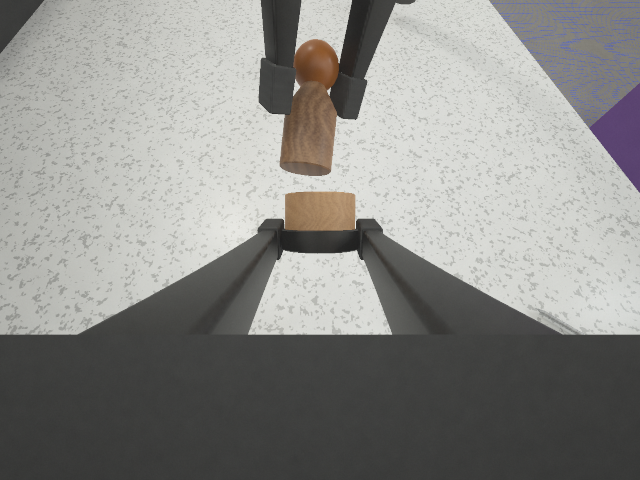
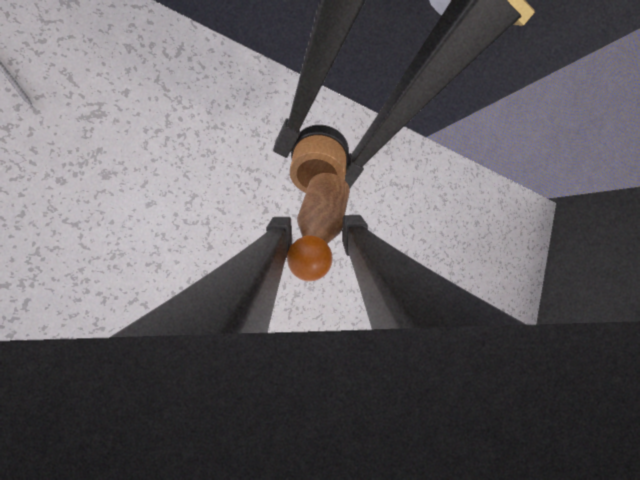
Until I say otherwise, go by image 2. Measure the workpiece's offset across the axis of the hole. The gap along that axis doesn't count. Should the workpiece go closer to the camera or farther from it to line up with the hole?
Farther

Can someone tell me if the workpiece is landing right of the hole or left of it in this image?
It's landing right of it.

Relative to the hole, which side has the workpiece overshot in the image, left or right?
Right

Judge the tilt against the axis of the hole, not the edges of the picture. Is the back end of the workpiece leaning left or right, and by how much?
Left, 7°

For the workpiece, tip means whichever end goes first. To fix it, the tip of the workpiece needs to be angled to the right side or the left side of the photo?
It needs to be angled to the left side.
